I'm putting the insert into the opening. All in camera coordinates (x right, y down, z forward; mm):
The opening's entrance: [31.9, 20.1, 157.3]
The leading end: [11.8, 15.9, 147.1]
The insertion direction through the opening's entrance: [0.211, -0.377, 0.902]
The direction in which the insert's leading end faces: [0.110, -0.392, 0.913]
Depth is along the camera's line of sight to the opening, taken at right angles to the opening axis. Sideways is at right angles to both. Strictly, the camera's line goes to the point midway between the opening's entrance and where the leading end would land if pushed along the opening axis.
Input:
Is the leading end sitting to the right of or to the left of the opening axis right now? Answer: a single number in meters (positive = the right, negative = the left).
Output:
-0.019
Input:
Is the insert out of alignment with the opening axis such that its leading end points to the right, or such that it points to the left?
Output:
Left
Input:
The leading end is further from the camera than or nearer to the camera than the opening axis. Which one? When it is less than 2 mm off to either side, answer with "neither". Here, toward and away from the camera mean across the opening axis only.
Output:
Nearer
